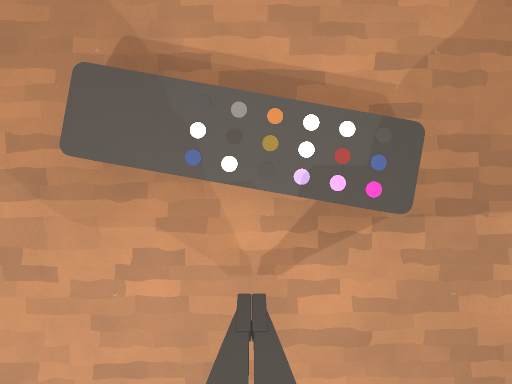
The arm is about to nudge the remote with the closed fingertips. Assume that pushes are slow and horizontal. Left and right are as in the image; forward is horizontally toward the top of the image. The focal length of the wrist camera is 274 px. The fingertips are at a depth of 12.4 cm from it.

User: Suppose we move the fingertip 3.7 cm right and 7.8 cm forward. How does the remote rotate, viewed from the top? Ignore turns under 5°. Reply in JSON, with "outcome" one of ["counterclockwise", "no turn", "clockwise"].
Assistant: {"outcome": "counterclockwise"}

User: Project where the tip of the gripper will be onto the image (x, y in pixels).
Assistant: [332, 127]

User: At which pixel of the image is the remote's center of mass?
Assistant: [243, 141]
